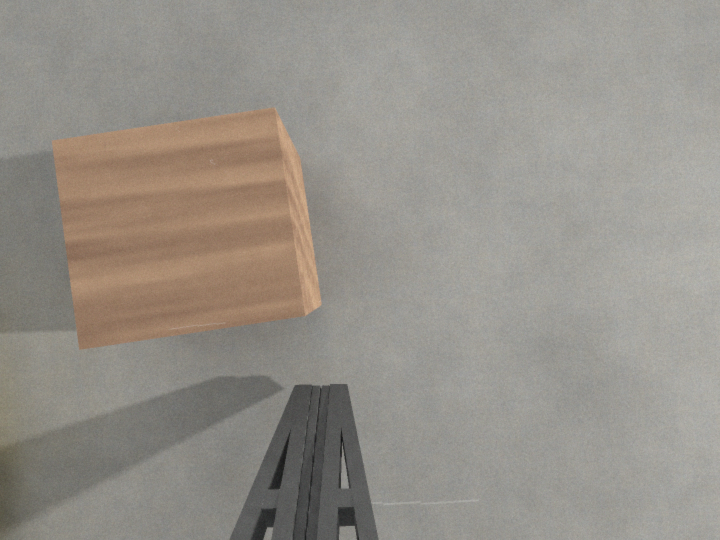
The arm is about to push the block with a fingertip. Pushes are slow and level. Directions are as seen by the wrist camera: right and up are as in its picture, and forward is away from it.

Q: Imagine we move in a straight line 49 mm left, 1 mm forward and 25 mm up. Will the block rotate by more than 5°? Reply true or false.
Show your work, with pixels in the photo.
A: The push goes from (321, 390) to (134, 294).
In the photo, it goes mostly left.
The center of mass is at (209, 236). Projected to the push's height, it's at (216, 238).
The push's line passes below the center of mass.
Pushing left, below the center of mass, turns it clockwise.
Answer: true
